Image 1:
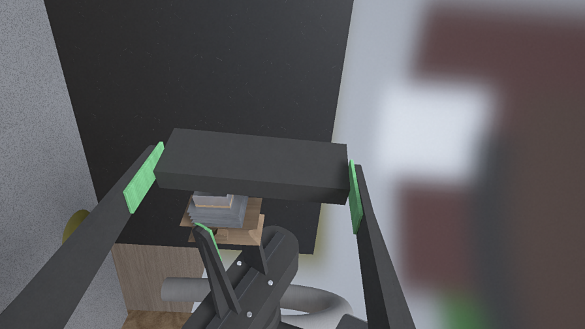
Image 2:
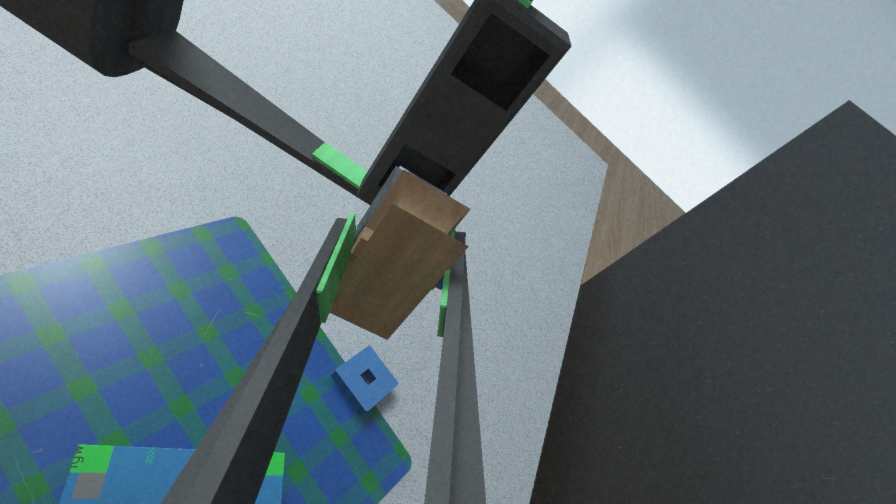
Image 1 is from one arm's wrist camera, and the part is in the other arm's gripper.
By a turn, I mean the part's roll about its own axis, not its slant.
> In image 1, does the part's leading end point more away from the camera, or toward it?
Toward
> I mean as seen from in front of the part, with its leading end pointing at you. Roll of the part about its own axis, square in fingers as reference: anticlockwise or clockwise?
Anticlockwise
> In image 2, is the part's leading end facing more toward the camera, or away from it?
Away
